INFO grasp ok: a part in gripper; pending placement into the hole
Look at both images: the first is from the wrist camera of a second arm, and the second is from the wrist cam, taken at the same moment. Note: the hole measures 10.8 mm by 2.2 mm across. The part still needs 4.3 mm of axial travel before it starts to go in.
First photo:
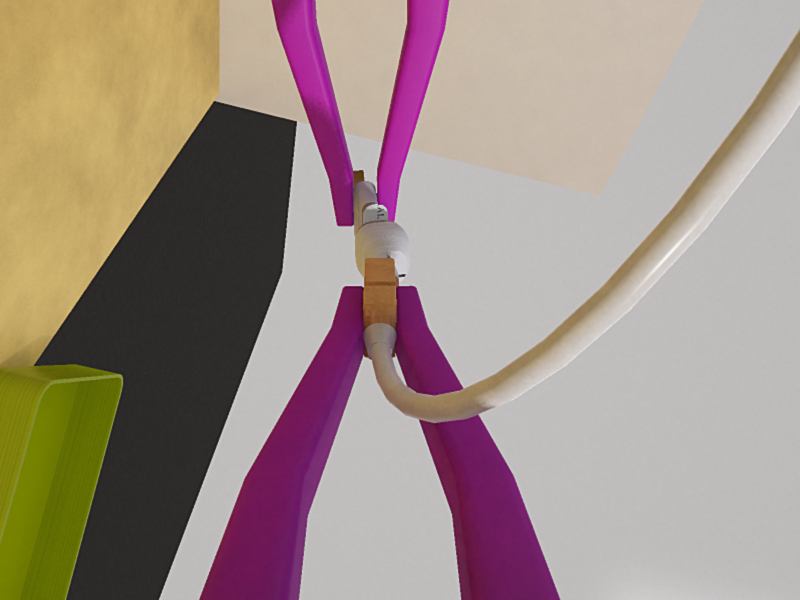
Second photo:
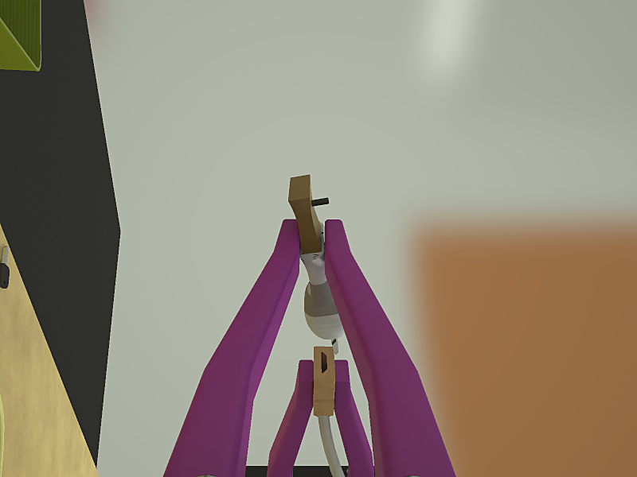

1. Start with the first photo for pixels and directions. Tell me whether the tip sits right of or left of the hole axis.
right

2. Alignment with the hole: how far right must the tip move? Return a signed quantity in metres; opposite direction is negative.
-0.005

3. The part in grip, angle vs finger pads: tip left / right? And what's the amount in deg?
11° right

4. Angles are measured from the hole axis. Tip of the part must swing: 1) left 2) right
1

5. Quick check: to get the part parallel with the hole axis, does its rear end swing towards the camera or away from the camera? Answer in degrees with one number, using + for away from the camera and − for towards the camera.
-1

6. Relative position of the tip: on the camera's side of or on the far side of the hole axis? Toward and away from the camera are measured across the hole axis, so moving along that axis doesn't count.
far side
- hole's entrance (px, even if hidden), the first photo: (379, 284)
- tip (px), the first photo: (397, 285)
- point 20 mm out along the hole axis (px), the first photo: (379, 249)
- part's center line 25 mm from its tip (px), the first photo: (379, 246)
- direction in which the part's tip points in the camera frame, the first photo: [0.22, 0.52, -0.82]
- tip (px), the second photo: (336, 348)
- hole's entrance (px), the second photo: (324, 362)
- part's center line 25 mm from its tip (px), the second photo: (325, 299)
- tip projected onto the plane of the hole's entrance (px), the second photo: (336, 355)
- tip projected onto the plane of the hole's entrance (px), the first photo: (397, 294)

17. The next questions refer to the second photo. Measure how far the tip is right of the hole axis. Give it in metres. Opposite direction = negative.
0.005

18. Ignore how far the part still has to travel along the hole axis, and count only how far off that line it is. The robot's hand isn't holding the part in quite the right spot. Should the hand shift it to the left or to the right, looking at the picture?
It should shift it to the left.
